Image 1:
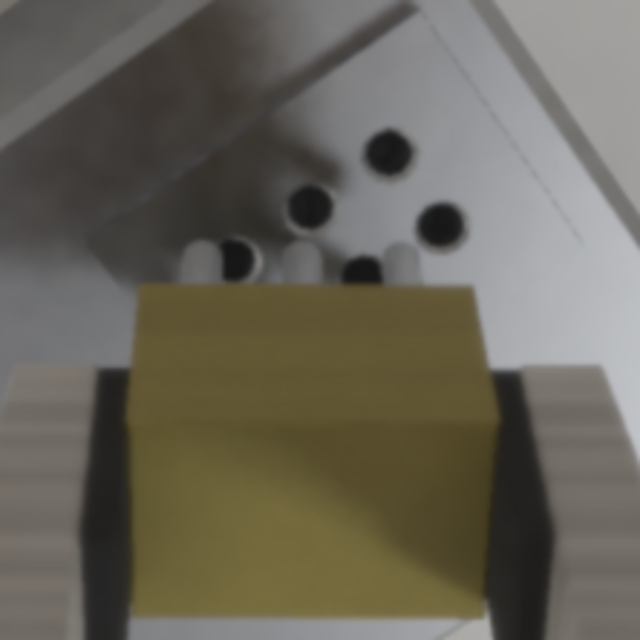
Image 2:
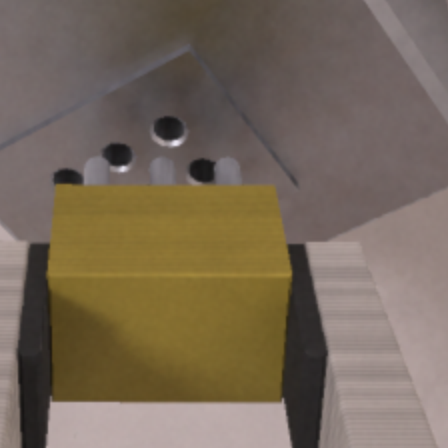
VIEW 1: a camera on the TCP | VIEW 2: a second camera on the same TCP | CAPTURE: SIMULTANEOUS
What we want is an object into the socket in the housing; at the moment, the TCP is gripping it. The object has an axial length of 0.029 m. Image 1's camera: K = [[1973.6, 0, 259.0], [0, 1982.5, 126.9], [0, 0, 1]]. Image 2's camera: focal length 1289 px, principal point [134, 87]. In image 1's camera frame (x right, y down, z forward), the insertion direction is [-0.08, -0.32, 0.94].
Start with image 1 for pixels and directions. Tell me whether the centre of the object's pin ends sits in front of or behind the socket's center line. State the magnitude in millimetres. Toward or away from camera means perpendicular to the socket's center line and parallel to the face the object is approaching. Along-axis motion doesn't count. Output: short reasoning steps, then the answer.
Image 1: leading end at [300, 300], socket at [337, 245]
Image 2: leading end at [161, 195], socket at [135, 178]
Let g be the gap along the axis, d the offset away from image 1's camera, and s the offset to the right in image 1
s ≈ -4.2 mm
In image 1 it looks 3.3 mm out along the axis: 0.39 g + 0.92 d + 0.03 s = 3.3
In image 2 it looks 1.8 mm out along the axis: 0.64 g - 0.72 d + 0.26 s = 1.8
Solving: g = 5.9 mm, d = 1.2 mm
Answer: 1.2 mm behind

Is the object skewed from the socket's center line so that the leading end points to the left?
No

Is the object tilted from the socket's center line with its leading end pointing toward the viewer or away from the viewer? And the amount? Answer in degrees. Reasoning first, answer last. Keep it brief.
Leading end at [300, 300]
20 mm back along its center line: [307, 447]
If it were straight, that would be at [328, 411]
The difference has a component of 30.7 px away from the viewer
At about 12.41 px/mm, that's 30.7 / 12.41 = 2.5 mm
Its rear end leans asin(2.5 / 20) = 7° that way, so its leading end points toward the viewer
Answer: 7 degrees toward

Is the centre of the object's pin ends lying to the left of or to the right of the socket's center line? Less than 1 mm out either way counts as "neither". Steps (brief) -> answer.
Leading end at [300, 300], socket at [337, 245]
Gap along the axis ≈ 5.9 mm
Pushed straight in, it lands at [293, 272]
Its miss has a component of 49.7 px to the left
Scale that way ≈ 11.86 px/mm
Offset = 49.7 / 11.86 = 4.2 mm
Answer: Left

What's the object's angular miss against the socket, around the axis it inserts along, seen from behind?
35 degrees clockwise

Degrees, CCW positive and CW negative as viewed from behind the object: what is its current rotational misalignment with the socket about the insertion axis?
-35°
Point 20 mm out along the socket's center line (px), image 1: [369, 346]
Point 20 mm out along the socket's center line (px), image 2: [123, 287]
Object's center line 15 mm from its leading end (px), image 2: [164, 265]
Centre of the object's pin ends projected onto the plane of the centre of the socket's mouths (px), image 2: [164, 165]

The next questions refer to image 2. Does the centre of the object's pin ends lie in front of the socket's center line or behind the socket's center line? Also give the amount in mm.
2.5 mm in front

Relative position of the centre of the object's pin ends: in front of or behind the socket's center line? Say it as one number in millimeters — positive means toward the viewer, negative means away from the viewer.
2.5
